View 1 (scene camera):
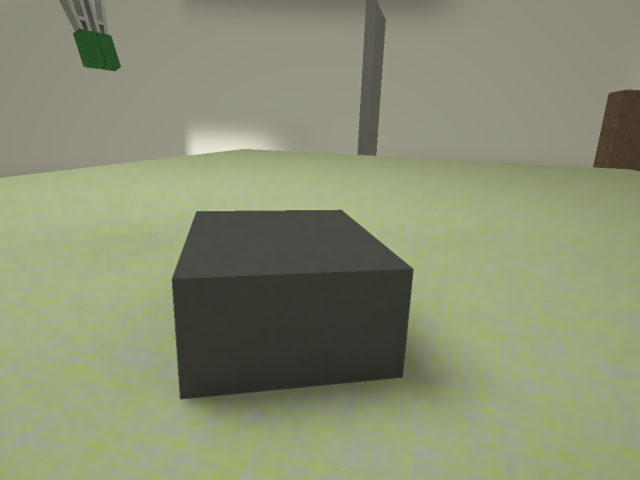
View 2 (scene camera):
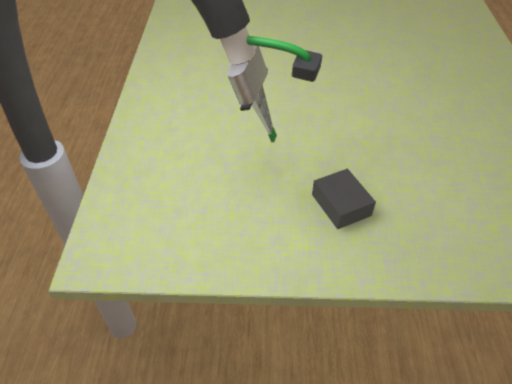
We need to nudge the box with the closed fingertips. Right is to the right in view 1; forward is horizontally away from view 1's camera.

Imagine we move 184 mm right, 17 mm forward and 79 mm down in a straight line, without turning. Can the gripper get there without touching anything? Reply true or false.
true
